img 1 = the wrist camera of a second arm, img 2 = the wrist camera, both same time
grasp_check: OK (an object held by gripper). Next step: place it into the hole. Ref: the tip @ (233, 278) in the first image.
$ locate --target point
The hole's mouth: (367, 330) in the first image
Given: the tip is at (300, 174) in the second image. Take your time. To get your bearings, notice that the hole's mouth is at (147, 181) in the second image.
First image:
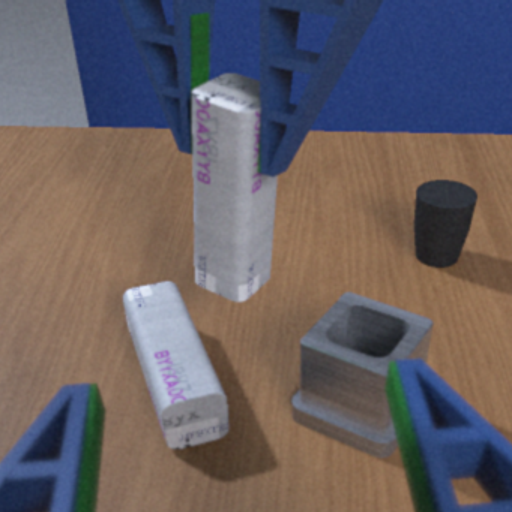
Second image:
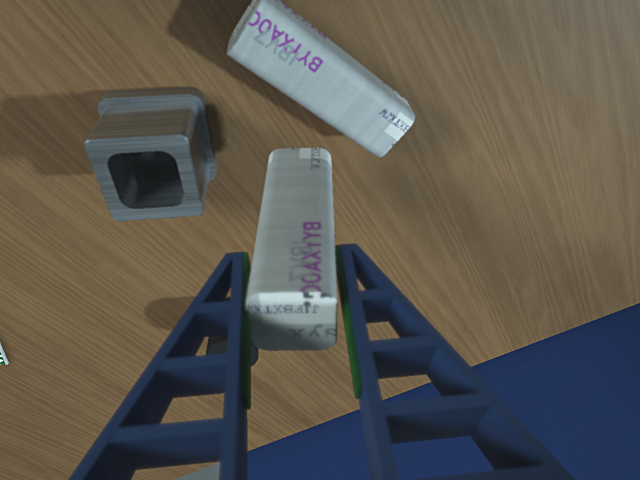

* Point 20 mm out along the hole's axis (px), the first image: (373, 264)
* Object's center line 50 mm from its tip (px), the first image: (237, 106)
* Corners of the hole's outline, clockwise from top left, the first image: (352, 301), (414, 323), (384, 361), (319, 337)
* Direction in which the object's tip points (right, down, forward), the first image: [-0.08, 0.72, 0.69]
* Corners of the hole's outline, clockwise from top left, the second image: (103, 154), (173, 150), (187, 205), (123, 210)
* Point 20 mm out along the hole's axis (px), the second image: (131, 226)
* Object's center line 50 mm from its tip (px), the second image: (293, 309)
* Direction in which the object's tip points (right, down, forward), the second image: [0.00, -0.64, 0.77]
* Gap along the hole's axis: 1 mm
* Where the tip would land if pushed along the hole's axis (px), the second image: (300, 173)
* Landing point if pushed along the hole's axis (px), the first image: (233, 281)
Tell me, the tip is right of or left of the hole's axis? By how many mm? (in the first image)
Left, 36 mm
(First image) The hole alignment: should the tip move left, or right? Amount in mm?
Right, 36 mm
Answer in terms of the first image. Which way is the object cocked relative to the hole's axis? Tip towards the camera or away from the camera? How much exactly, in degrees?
Away, 2.8°
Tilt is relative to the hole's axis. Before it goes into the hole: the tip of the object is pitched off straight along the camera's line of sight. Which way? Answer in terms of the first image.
Away from the lens
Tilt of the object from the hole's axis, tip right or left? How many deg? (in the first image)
Left, 4.4°
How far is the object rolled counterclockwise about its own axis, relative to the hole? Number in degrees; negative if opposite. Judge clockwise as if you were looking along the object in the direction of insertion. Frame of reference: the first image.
0.0
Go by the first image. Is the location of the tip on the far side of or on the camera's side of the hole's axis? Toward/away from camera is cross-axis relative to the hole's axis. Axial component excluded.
Far side
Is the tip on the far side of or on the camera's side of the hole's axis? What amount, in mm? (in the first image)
Far side, 22 mm
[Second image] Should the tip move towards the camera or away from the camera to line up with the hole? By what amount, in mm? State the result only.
Away, 10 mm
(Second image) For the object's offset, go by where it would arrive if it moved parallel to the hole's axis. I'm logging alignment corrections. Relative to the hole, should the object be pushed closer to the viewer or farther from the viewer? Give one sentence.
It should be pushed farther from the viewer.
